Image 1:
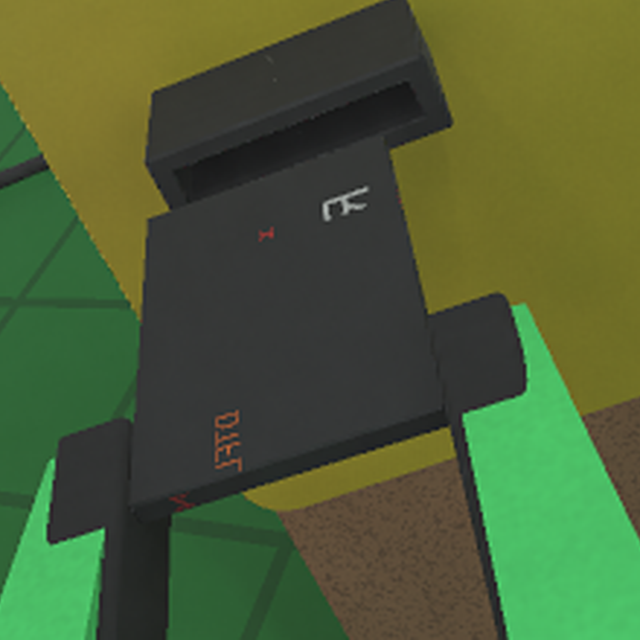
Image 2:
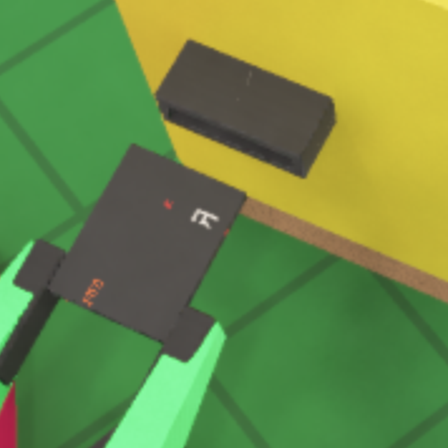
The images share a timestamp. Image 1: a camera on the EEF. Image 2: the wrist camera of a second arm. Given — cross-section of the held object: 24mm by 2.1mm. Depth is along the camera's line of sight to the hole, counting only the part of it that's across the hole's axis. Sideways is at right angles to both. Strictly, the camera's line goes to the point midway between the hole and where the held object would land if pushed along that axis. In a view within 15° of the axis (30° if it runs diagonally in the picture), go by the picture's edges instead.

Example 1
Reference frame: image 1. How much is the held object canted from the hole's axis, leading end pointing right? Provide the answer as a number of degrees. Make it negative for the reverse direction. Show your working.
Leading end at [267, 184]
30 mm back along its center line: [287, 444]
If it were straight, that would be at [280, 433]
The difference has a component of 5.2 px right
At about 13.91 px/mm, that's 5.2 / 13.91 = 0.4 mm
Its tail end leans asin(0.4 / 30) = 1° that way, so its leading end points left
Final answer: -1
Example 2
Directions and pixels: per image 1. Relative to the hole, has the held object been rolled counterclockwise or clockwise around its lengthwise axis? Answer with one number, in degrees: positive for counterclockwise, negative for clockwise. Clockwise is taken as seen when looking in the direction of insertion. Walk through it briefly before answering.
Across its leading end, its midline runs from [152, 225] to [385, 142]
Matched to the hole, that would run from [153, 227] to [384, 140]
So it's rolled about 1° clockwise
Final answer: -1
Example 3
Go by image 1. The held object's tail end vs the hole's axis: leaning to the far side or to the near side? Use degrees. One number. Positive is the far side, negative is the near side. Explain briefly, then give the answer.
If it were straight, the held object would be seen about 35° from end-on
It's seen about 37° from end-on
Its tail end leans 37 - 35 = 2° to the far side, so its leading end points to the near side
Final answer: 2
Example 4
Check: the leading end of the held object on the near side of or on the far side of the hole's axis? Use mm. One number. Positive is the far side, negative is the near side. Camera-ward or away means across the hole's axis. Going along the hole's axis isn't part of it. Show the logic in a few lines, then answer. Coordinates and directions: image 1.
Image 1: leading end at [267, 184], hole at [297, 145]
Image 2: leading end at [189, 169], hole at [229, 138]
Let g be the gap along the axis, d the offset away from image 1's camera, and s the offset to the right in image 1
s ≈ -3.3 mm
In image 1 it looks 3.4 mm out along the axis: 0.55 g + 0.83 d + 0.02 s = 3.4
In image 2 it looks 8.7 mm out along the axis: 0.93 g + 0.37 d - 0.01 s = 8.7
Solving: g = 10.4 mm, d = -2.7 mm
Final answer: -2.7
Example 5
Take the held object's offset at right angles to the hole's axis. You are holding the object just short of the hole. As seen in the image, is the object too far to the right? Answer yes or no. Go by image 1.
No
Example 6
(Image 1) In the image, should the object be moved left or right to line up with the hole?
Right
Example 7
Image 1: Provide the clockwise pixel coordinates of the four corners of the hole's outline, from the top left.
[173, 172], [408, 82], [424, 117], [191, 205]
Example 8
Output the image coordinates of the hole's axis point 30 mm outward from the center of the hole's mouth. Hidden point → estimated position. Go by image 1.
[318, 355]
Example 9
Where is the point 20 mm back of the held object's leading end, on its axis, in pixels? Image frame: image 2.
[138, 260]
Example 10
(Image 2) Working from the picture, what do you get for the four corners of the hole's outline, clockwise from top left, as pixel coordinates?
[166, 106], [290, 158], [292, 169], [171, 118]
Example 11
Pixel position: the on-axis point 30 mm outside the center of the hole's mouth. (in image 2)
[153, 270]
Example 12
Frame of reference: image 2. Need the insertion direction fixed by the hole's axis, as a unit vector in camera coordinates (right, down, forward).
[0.42, -0.86, 0.28]
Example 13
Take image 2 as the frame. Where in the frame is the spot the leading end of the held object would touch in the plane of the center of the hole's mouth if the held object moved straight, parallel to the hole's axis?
[216, 124]
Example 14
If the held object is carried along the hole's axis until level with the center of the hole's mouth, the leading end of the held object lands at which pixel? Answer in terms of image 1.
[263, 124]
